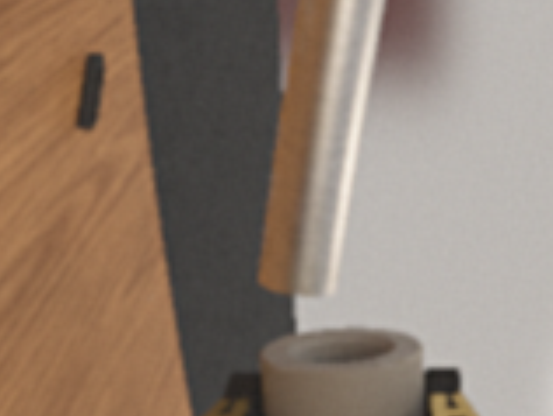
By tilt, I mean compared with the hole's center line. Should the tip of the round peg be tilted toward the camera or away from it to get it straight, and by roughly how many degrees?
Toward the camera, 6°
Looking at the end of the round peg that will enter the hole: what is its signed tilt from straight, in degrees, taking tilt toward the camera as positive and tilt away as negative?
-6°
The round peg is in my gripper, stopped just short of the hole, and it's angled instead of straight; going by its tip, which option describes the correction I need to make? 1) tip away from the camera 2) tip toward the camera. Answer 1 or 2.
2
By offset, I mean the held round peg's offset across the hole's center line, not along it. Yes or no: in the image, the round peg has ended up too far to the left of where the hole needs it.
Yes
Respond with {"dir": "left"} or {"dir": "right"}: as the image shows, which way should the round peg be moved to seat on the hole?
{"dir": "right"}
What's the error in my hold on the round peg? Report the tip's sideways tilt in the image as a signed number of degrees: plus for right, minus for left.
-11°
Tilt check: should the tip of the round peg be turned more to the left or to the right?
right
